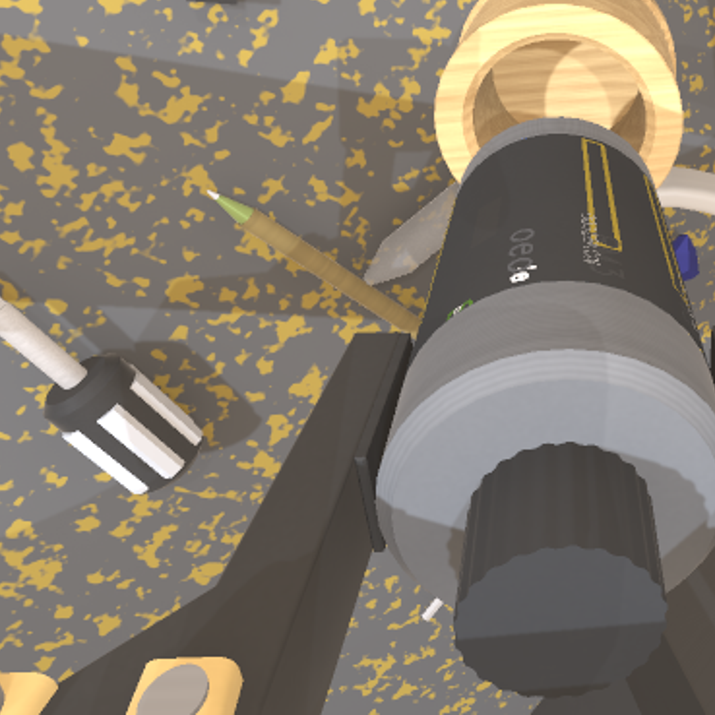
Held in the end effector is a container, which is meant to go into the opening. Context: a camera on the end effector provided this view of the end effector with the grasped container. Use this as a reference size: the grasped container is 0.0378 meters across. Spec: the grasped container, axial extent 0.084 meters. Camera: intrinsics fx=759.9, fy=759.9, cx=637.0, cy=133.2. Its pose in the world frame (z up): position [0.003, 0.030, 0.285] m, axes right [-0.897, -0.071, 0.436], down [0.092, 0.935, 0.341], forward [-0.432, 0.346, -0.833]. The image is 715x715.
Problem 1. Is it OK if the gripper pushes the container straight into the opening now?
Not yet. Swing the container's back end 3° left and 4° farther from the camera, pivoting on its leading end. Move the container 0.0017 m left and 0.0037 m closer to the camera. Then push it straight in.
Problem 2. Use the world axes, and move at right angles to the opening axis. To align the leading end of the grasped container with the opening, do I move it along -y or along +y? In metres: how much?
0.0039 m -y
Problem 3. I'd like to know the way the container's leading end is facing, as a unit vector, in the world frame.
[-0.34, 0.00, -0.94]
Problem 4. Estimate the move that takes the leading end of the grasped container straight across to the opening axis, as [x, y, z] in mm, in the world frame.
[1.4, -3.9, -0.3]
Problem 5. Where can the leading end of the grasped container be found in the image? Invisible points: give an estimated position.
(557, 206)
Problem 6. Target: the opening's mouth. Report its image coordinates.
(559, 126)
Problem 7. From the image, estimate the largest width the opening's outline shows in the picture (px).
175
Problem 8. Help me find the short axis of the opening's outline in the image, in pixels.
159
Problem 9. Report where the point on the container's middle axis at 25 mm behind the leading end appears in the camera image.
(558, 274)
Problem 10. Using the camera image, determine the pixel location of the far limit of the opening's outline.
(550, 201)
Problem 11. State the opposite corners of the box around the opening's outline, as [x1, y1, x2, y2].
[471, 42, 646, 202]
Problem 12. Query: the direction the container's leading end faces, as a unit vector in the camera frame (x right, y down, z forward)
[-0.10, -0.35, 0.93]
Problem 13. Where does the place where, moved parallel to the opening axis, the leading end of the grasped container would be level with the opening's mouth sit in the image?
(565, 142)
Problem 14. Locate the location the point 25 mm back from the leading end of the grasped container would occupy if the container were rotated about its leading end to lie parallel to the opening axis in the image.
(548, 283)
